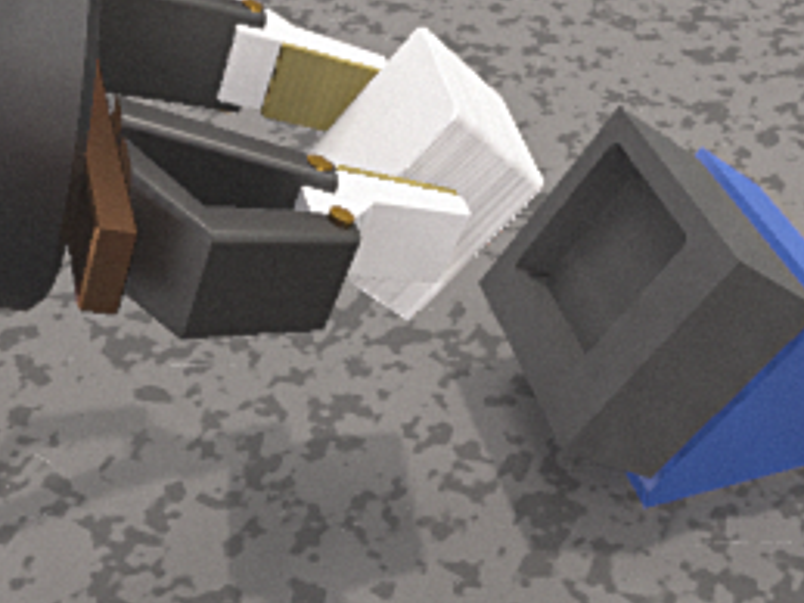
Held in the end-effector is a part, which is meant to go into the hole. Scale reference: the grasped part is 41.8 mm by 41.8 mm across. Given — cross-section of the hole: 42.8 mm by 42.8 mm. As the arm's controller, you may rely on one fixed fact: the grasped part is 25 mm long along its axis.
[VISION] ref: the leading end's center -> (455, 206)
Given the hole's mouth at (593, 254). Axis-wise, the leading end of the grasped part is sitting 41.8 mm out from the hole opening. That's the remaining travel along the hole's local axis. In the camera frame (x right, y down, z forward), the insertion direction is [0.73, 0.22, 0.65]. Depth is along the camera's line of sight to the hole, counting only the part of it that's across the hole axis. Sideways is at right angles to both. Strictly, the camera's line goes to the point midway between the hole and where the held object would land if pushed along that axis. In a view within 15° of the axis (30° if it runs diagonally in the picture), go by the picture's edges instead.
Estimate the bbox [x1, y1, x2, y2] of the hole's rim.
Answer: [512, 138, 690, 372]

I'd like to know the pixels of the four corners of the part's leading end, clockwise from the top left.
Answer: (499, 98), (544, 187), (408, 322), (382, 223)

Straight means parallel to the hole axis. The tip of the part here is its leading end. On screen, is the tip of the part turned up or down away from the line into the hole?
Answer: down

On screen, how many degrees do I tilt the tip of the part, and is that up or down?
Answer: 10.2°, up

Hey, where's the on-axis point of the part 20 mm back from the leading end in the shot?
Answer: (387, 153)

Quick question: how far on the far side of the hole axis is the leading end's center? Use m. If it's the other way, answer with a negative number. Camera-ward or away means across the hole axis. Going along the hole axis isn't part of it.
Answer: 0.0001

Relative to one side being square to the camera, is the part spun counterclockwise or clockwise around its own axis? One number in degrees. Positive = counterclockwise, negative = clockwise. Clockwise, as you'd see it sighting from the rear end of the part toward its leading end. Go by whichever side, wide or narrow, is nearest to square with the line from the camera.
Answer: -16.1

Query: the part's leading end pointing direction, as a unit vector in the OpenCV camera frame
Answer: [0.68, 0.40, 0.62]

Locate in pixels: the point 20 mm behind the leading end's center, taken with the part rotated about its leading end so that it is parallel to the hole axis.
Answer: (382, 170)

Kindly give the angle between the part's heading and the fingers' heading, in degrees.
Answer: 23.1°

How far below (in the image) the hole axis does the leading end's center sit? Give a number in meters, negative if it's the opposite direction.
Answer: 0.0047

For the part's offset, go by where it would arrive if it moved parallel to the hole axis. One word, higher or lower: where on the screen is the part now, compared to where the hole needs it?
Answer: lower

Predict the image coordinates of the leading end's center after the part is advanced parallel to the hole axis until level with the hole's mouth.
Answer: (584, 271)
